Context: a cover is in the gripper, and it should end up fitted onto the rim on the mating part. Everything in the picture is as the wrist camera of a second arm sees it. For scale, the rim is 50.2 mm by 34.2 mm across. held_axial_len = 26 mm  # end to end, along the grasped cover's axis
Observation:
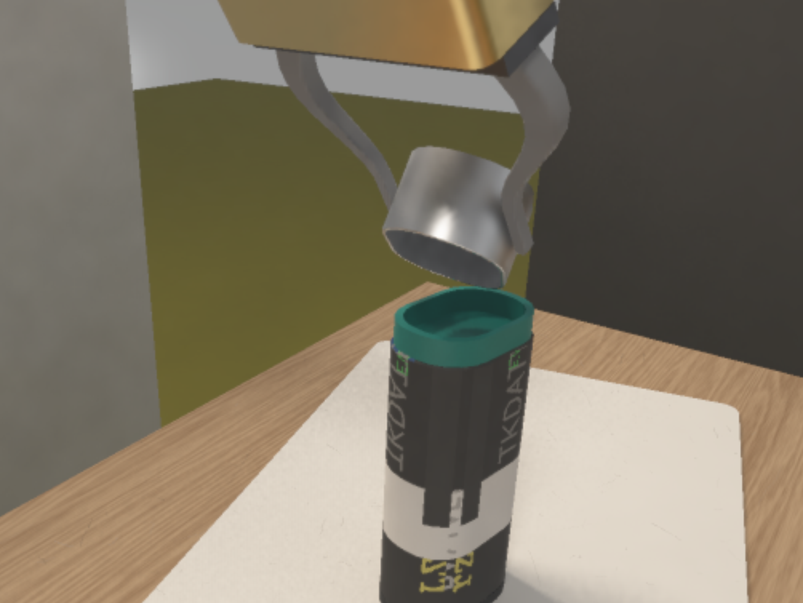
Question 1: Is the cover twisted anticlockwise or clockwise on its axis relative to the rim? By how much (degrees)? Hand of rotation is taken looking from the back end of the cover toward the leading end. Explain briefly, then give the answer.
Across its leading end, its midline runs from [386, 241] to [504, 280]
Matched to the rim, that would run from [396, 250] to [496, 271]
So it's rolled about 28° anticlockwise
So: 28 degrees anticlockwise
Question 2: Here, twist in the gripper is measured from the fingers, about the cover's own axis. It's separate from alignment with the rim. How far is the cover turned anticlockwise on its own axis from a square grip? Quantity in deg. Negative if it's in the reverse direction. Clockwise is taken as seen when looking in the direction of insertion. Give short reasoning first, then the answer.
Across its leading end, its midline runs from [386, 241] to [504, 280]
Square in the fingers, that would run from [396, 250] to [497, 272]
So it's rolled about 27° anticlockwise
So: +27
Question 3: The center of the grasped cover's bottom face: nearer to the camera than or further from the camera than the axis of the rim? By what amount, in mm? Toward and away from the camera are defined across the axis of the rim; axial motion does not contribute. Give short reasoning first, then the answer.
Leading end at [444, 260], rim at [465, 311]
Gap along the axis ≈ 20.3 mm
Pushed straight on, it lands at [440, 320]
Its miss has a component of 10.8 px nearer to the camera
Scale that way ≈ 1.21 px/mm
Offset = 10.8 / 1.21 = 8.9 mm
So: 8.9 mm nearer
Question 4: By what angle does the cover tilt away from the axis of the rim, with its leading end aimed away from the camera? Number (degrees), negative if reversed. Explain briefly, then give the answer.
If it were straight, the cover would be seen about 71° from end-on
It's seen about 101° from end-on
Its back end leans 101 - 71 = 30° further from the camera, so its leading end points nearer to the camera
So: -30
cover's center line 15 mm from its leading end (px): [461, 216]
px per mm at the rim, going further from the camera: 1.2
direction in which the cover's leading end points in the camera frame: [-0.36, 0.93, -0.07]
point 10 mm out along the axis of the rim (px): [467, 283]
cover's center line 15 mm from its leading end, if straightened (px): [447, 213]
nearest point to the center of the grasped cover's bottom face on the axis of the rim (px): [470, 252]
